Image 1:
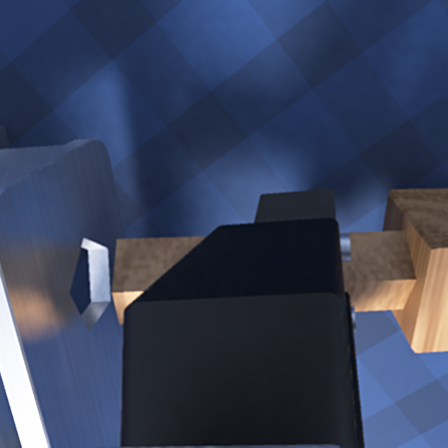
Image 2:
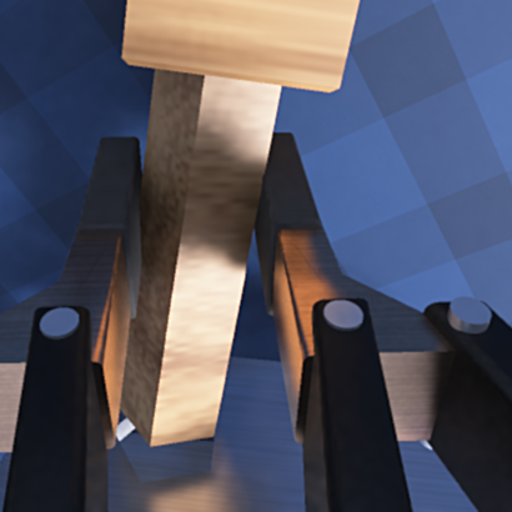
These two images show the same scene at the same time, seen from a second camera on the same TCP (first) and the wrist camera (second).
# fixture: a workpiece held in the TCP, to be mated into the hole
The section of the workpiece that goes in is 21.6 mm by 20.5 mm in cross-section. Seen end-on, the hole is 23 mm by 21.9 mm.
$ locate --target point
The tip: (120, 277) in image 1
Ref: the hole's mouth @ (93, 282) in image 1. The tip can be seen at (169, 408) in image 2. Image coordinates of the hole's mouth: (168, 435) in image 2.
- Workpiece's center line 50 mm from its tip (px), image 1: (314, 269)
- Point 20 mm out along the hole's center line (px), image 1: (171, 277)
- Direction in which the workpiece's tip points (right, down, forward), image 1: [-0.99, 0.01, -0.14]
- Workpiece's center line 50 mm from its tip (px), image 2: (203, 190)
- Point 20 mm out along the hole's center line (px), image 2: (167, 368)
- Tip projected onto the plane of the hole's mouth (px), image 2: (169, 429)
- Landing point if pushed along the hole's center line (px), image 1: (95, 278)

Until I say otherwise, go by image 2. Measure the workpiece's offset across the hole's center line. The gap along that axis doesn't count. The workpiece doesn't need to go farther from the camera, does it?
No, it doesn't.

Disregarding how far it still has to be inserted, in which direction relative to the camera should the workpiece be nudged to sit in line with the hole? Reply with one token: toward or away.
toward

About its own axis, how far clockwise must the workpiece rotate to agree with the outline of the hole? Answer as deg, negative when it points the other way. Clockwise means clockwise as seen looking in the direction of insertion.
7

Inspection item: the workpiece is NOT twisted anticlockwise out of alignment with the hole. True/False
False

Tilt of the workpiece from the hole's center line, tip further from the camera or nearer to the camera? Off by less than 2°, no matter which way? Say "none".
Nearer

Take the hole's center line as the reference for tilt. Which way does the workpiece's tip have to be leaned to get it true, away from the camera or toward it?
Away

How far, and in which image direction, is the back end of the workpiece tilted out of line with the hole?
8° to the right

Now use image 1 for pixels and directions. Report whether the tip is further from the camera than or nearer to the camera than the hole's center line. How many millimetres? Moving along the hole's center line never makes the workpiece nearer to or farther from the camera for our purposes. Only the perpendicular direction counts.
Further, 1.3 mm

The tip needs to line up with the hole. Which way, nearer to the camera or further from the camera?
Nearer
